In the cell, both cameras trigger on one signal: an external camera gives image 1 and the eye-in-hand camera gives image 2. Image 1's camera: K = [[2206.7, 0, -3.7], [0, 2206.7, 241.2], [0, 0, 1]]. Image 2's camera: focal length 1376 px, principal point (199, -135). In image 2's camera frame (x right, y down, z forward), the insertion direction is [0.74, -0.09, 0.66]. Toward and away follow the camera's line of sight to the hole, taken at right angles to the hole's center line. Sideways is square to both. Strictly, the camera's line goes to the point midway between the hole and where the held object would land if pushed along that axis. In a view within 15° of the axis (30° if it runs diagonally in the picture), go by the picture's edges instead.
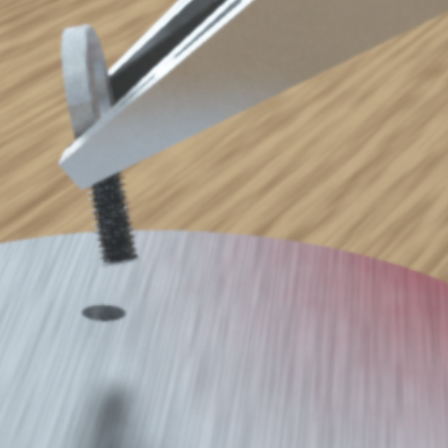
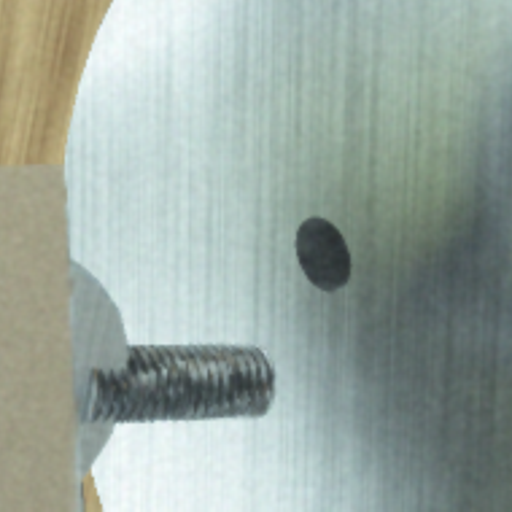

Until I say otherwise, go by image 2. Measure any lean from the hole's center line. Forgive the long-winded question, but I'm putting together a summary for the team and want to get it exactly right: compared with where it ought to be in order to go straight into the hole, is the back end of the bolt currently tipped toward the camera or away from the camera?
Away
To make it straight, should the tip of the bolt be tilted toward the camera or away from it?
The tip should be tilted 2° away from the camera.
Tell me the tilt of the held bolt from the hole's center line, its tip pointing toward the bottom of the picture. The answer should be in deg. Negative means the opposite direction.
19
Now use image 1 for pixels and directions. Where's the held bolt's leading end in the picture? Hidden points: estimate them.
(120, 262)
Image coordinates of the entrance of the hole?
(103, 312)
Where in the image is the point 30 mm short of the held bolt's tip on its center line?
(84, 60)
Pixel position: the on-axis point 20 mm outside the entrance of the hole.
(106, 187)
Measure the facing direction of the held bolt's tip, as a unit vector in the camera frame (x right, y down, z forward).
[0.18, 0.98, 0.07]
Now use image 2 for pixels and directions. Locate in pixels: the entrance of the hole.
(322, 254)
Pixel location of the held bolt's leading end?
(258, 380)
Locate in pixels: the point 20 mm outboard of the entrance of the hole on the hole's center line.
(150, 324)
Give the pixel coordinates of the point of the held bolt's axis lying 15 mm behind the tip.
(98, 384)
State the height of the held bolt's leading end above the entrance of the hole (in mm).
10.8 mm
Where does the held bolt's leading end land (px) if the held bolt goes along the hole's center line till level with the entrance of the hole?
(345, 339)
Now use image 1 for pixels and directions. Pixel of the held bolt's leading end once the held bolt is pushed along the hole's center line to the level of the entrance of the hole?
(118, 331)
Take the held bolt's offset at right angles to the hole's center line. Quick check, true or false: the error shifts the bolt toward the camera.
True
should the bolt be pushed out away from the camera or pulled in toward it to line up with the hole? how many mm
pushed out away from the camera, 7.2 mm
